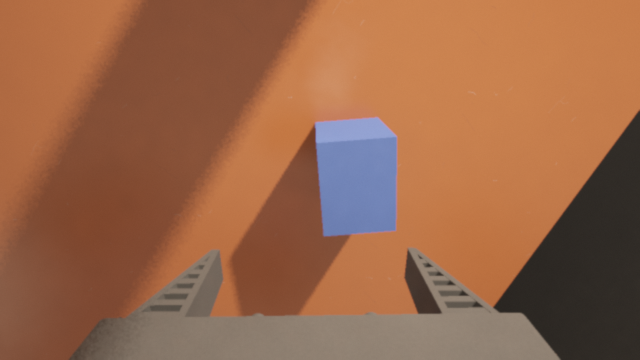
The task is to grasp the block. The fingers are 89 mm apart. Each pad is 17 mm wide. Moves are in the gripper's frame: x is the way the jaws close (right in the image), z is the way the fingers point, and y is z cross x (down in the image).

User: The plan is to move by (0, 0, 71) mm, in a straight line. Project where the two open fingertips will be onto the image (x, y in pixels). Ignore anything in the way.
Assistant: (248, 201) and (378, 201)

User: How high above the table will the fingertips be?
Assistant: 35 mm

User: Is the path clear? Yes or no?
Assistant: No

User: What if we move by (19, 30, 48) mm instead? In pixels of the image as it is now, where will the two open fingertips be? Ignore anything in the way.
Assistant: (274, 258) and (410, 257)

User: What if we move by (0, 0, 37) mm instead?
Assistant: (238, 226) and (389, 225)
